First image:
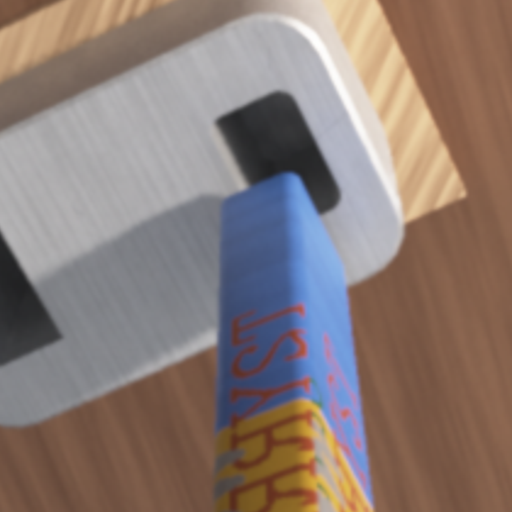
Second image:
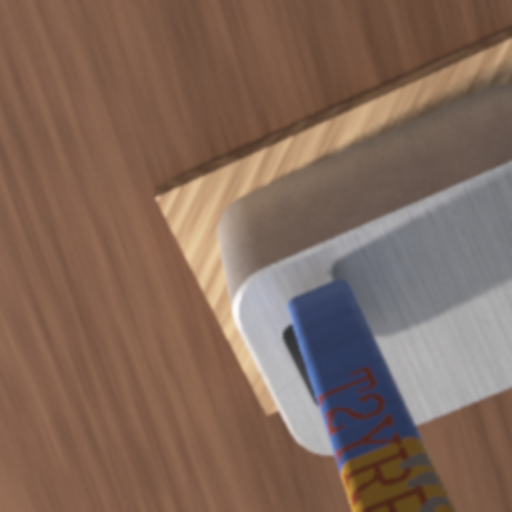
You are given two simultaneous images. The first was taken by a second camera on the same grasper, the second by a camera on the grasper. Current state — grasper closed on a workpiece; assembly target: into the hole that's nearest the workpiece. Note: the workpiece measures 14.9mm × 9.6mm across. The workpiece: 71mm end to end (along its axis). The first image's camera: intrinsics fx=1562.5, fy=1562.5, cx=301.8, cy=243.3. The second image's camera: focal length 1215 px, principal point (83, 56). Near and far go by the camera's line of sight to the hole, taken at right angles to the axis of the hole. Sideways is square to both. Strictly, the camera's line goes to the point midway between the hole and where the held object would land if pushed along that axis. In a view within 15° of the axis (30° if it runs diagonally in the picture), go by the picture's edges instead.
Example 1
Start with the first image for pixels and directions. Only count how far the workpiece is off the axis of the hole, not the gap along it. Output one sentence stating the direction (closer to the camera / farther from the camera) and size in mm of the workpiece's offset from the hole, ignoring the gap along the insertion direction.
The workpiece is 7.1 mm farther from the camera.
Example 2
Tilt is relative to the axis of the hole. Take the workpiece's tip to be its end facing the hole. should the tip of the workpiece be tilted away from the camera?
yes
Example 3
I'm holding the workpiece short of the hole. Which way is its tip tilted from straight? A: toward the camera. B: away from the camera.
A
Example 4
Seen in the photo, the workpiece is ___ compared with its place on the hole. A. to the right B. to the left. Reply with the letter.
A
